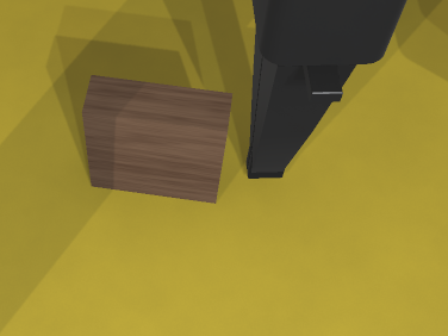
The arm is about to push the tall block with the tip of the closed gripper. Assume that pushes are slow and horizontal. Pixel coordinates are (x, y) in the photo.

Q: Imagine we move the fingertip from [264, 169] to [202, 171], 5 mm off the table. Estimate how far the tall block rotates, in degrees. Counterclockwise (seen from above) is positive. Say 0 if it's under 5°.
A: 0
